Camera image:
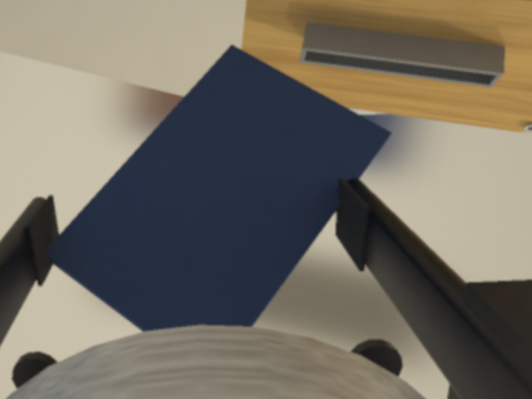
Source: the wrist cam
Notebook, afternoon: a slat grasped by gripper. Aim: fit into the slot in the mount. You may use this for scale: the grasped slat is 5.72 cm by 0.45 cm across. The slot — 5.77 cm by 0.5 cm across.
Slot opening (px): (397, 67)
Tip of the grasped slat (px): (307, 90)
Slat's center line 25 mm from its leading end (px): (262, 145)
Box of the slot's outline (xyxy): [304, 50, 497, 84]
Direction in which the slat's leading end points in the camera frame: [0.61, -0.74, 0.29]
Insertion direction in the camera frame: [0.21, -0.94, 0.28]
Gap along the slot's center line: 14.9 mm
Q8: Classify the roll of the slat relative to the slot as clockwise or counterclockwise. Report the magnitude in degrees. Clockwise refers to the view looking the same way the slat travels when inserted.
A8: 0°
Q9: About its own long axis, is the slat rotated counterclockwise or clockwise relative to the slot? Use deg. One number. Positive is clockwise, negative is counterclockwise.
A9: 0
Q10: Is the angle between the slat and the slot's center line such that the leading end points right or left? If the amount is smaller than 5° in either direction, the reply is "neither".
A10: Right
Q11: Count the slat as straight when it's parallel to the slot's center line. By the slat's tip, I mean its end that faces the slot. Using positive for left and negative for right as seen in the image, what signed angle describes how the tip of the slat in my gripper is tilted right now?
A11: -24°
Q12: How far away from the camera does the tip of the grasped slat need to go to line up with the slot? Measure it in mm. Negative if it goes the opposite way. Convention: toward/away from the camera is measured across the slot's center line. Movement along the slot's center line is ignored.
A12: 7.3
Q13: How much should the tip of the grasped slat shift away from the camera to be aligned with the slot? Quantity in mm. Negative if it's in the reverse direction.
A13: 7.3
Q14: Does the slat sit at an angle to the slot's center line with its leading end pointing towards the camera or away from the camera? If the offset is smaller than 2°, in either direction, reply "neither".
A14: Away
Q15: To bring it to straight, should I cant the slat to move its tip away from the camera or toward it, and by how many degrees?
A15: Tip toward the camera, 11°
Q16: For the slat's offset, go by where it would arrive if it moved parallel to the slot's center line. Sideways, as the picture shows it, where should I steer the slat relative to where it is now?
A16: Further right
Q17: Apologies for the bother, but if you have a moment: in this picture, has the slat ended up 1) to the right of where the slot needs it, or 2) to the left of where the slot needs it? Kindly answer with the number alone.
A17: 2
